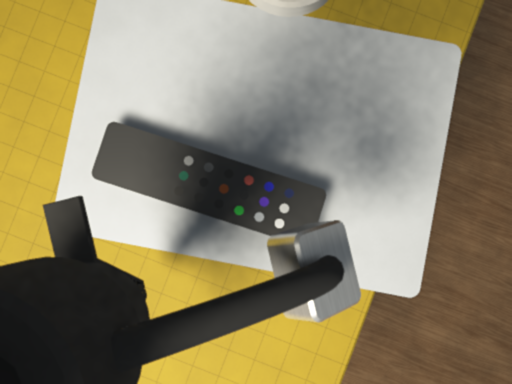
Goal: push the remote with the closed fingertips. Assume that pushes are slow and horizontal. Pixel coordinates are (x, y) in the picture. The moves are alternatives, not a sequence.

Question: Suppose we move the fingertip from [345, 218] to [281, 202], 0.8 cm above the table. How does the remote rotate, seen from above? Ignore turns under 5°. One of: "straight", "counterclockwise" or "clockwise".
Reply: straight

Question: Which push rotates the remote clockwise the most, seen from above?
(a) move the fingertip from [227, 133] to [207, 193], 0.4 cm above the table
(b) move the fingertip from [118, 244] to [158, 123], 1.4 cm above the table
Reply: (b)

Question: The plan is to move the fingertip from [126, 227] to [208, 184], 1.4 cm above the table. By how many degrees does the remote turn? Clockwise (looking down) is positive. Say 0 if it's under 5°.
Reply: 11

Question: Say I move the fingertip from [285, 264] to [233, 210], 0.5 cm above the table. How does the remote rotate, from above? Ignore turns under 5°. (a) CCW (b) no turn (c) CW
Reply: a

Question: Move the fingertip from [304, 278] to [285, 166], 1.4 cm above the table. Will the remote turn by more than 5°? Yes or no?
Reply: Yes

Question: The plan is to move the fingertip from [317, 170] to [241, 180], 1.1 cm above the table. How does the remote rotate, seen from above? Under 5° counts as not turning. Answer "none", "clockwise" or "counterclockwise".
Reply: clockwise

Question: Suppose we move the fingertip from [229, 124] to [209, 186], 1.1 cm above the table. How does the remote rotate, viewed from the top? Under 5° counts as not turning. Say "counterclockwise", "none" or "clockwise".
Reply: none
